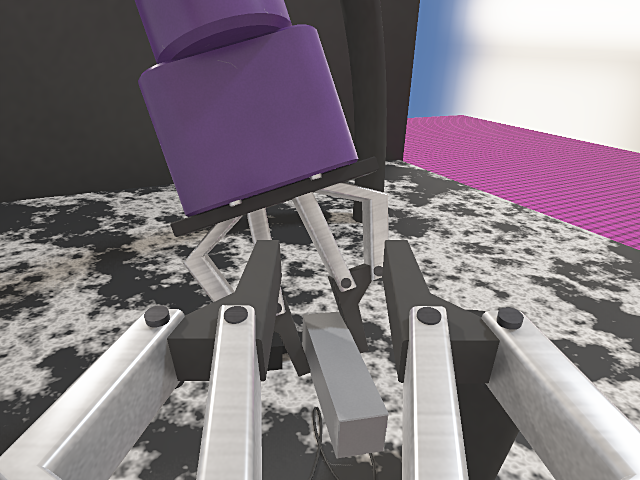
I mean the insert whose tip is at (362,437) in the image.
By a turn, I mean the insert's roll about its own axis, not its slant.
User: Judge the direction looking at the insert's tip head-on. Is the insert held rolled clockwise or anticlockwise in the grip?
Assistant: Clockwise
